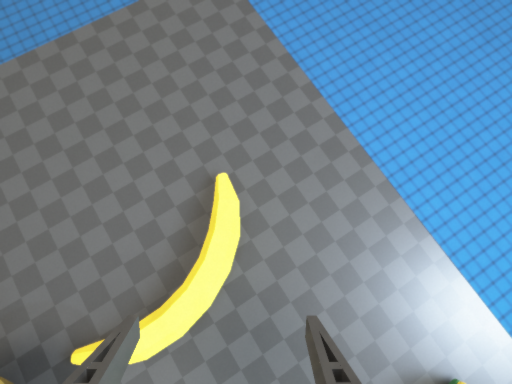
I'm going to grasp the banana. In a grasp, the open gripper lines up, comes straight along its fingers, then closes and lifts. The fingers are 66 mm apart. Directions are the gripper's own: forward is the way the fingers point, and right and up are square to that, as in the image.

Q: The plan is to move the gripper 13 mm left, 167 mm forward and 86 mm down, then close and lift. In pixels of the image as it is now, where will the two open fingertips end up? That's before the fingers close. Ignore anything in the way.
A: [190, 288] and [258, 289]

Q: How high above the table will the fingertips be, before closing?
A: -36 mm

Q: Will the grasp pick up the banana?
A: No.
